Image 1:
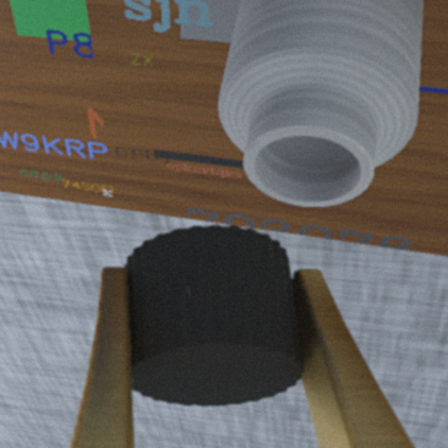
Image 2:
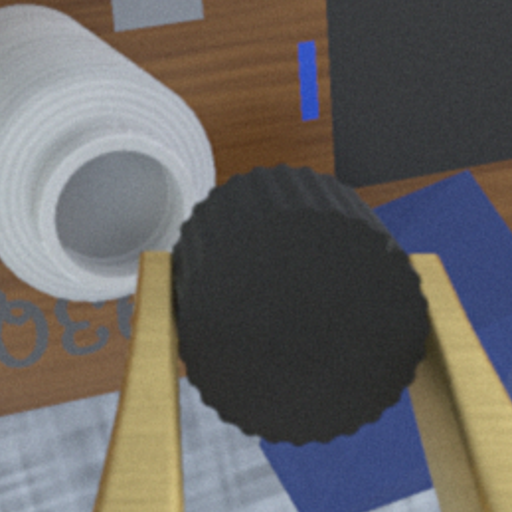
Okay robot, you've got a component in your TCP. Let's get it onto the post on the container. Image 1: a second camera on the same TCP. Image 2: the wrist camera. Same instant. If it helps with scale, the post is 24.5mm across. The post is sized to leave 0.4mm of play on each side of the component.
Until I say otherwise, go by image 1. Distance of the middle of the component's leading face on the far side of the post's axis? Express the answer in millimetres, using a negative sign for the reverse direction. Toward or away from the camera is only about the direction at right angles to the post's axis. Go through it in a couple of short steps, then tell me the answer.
Image 1: leading end at x=205, y=266, post at x=306, y=170
Image 2: leading end at x=279, y=271, post at x=120, y=215
Let g be the gap along the axis, d the offset away from image 1's camera, and s the offset to the right in image 1
s ≈ -15.1 mm
In image 1 it looks 19.0 mm out along the axis: 0.78 g + 0.62 d + 0.04 s = 19.0
In image 2 it looks 18.7 mm out along the axis: 0.38 g - 0.79 d - 0.49 s = 18.7
Solving: g = 26.4 mm, d = -1.6 mm
Final answer: -1.6
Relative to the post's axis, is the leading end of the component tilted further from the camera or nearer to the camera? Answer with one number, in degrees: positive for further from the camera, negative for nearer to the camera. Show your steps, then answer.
If it were straight, the component would be seen about 59° from end-on
It's seen about 62° from end-on
Its back end leans 62 - 59 = 3° further from the camera, so its leading end points nearer to the camera
Final answer: -3
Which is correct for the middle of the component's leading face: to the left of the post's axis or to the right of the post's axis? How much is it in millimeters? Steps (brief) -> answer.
Leading end at x=205, y=266, post at x=306, y=170
Gap along the axis ≈ 26.3 mm
Pushed straight on, it lands at x=229, y=153
Its miss has a component of 79.4 px to the left
Scale that way ≈ 5.25 px/mm
Offset = 79.4 / 5.25 = 15.1 mm
Final answer: 15.1 mm left
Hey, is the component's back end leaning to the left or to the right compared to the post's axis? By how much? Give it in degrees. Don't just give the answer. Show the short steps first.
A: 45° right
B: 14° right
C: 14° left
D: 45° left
Leading end at x=205, y=266
20 mm back along its center line: x=213, y=373
If it were straight, that would be at x=184, y=368
The difference has a component of 29.0 px to the right
At about 6.13 px/mm, that's 29.0 / 6.13 = 4.7 mm
Its back end leans asin(4.7 / 20) = 14° that way, so its leading end points to the left
Final answer: B
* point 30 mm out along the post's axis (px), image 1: x=288, y=304
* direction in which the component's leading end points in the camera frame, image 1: [0.01, -0.85, 0.52]
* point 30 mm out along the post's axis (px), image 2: x=176, y=287
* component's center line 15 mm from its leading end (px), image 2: x=295, y=311
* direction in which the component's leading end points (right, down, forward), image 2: [0.00, -0.25, 0.97]
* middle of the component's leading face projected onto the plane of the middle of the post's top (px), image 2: x=216, y=211
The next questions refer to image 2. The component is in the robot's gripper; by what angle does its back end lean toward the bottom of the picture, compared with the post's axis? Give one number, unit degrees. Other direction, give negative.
-2
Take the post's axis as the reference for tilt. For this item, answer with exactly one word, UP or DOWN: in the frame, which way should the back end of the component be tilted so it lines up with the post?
DOWN
